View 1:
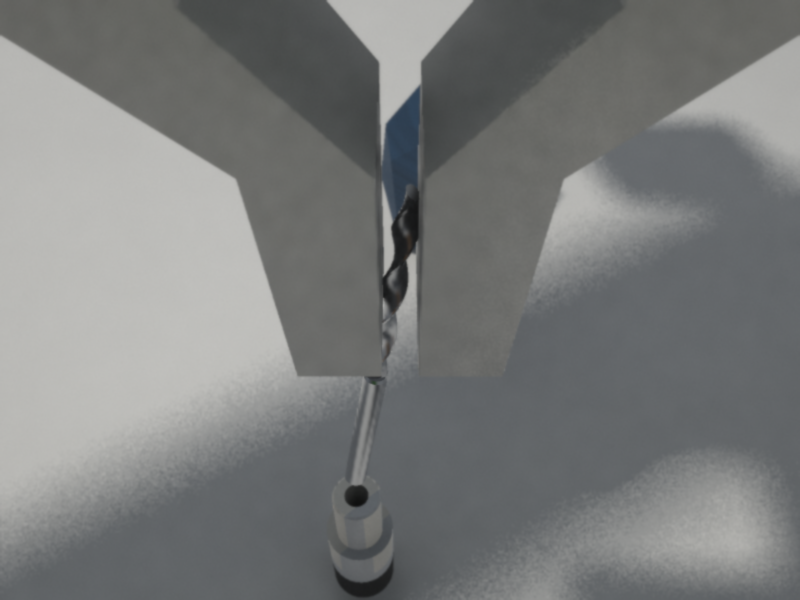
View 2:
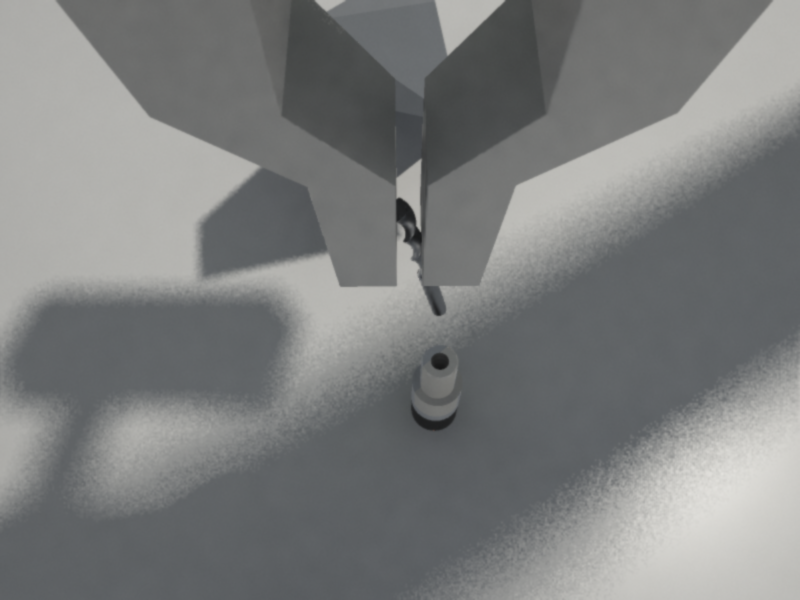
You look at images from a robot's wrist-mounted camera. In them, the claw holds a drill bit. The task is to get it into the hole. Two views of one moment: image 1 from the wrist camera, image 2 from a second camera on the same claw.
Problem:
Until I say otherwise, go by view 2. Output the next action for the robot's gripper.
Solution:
Tilt the drill bit's top 8 deg right and 10 deg farther from the camera, pivoting on its bottom. Move the drill bit 1.6 mm right and 5.0 mm closer to the camera. Then slide it straight in.
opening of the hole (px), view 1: [356, 495]
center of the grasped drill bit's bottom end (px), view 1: [355, 477]
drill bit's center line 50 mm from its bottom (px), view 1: [408, 213]
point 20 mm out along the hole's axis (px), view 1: [350, 440]
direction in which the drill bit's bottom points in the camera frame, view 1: [-0.16, 0.75, 0.64]
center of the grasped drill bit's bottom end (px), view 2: [439, 309]
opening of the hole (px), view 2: [439, 361]
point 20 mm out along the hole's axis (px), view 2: [444, 326]
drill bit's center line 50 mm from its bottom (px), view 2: [403, 214]
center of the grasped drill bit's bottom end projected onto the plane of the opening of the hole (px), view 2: [435, 341]
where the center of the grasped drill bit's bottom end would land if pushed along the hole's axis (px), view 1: [360, 523]
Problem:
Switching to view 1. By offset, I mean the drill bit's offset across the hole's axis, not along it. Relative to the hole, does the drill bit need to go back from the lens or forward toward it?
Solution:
Back from the lens, 5.3 mm.
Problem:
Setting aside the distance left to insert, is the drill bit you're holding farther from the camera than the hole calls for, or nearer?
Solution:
Nearer
